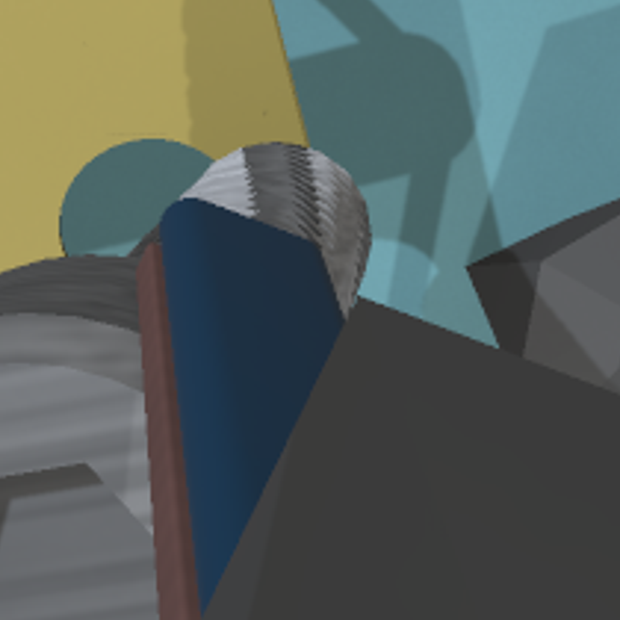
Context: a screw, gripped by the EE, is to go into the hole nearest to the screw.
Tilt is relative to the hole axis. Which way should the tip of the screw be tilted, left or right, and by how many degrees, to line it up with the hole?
Left, 10 degrees
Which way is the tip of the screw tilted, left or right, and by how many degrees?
Right, 10 degrees
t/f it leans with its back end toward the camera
true
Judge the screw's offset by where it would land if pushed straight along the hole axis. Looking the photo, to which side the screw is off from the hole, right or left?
Right
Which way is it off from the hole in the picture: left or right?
Right
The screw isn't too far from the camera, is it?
No, it isn't.
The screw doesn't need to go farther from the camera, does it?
Yes, it does.
